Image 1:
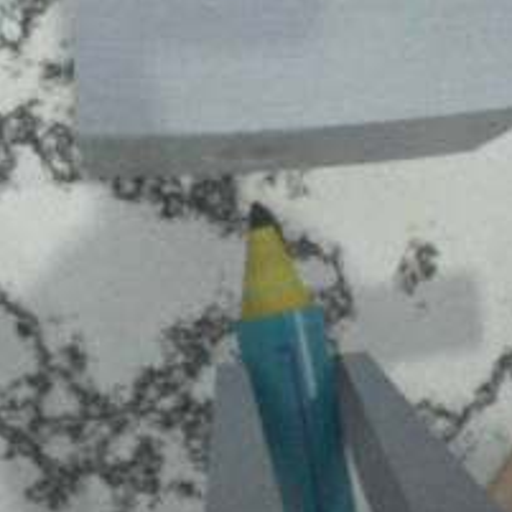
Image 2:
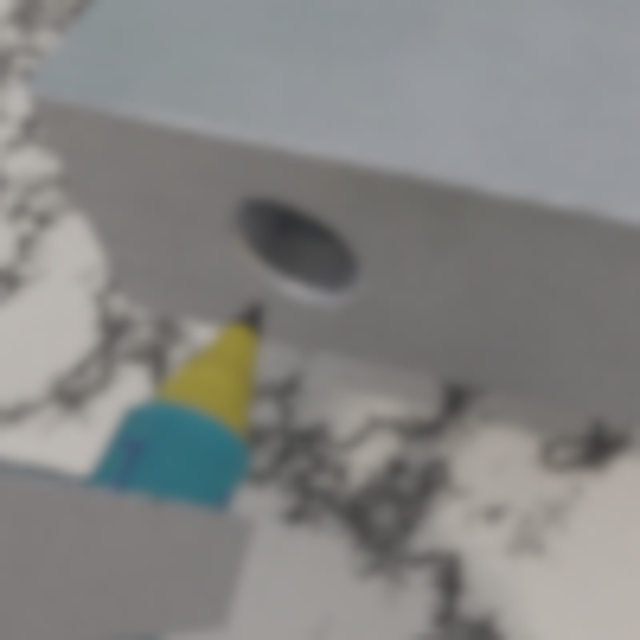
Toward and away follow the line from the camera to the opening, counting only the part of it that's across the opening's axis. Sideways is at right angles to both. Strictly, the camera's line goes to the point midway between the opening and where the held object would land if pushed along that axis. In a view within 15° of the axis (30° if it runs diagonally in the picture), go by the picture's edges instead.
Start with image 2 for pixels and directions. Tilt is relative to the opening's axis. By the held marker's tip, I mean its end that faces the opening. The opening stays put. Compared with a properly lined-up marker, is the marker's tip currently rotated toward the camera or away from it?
The tip is rotated 4.4° away from the camera.
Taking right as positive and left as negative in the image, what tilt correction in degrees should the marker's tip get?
6.3°
